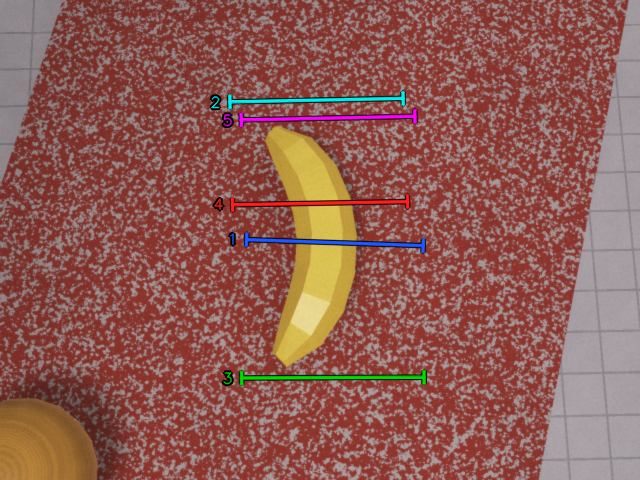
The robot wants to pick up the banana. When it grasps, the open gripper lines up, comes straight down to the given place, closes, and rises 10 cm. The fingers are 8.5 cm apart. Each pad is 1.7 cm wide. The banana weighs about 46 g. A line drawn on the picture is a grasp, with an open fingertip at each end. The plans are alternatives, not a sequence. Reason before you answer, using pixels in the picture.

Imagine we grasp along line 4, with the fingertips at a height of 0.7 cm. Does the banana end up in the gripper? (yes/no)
Open fingertips: [232, 204] and [407, 201]
Way in: clear.
The fingers overlap it by 1.8 cm from their tips.
Width at the pads: 3.2 cm
Once gripped, the pads press on it about 5° from head-on.
Weight: about 46 g
Center of mass: [314, 238], 1.8 cm horizontally from the middle of where it's gripped
The pads can hold that.
Answer: yes

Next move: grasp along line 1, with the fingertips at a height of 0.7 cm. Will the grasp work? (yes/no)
Open fingertips: [246, 239] and [423, 245]
Way in: clear.
The fingers overlap it by 1.8 cm from their tips.
Width at the pads: 2.9 cm
Once gripped, the pads press on it head-on.
Weight: about 46 g
Center of mass: [314, 238], 0.5 cm horizontally from the middle of where it's gripped
The pads can hold that.
Answer: yes
